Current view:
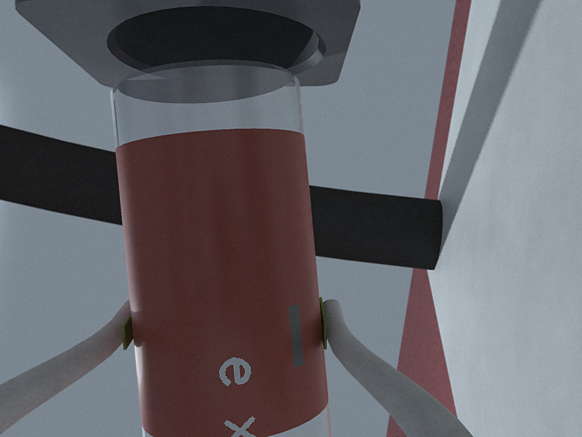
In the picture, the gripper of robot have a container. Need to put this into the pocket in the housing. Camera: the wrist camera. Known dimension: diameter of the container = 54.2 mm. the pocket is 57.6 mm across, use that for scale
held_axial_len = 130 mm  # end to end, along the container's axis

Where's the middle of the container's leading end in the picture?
(206, 84)
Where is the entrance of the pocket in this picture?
(219, 52)
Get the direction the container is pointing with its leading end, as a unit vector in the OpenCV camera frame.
[-0.09, -1.00, -0.01]
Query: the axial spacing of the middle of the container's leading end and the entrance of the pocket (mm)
9 mm
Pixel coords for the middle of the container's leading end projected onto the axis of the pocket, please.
(219, 81)
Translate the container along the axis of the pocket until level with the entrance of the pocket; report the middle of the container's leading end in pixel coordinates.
(206, 56)
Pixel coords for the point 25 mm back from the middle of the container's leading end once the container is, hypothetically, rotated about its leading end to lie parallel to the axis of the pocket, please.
(207, 169)
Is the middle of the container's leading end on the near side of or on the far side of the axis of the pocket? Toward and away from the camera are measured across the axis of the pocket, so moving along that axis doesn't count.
Far side
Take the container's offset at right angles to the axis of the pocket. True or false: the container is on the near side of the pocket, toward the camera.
False
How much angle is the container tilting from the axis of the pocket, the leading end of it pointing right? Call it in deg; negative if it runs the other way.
-4.7
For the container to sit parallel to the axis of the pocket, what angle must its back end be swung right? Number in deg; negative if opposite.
-4.7
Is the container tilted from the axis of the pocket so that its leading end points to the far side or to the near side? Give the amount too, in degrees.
Near side, 2.8 degrees
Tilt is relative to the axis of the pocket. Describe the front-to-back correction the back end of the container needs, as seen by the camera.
Leaning toward the camera
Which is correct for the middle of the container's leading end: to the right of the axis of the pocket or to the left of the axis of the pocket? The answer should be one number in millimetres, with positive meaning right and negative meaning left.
-4
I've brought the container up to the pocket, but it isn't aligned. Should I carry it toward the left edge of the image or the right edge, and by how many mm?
The right edge, 4 mm
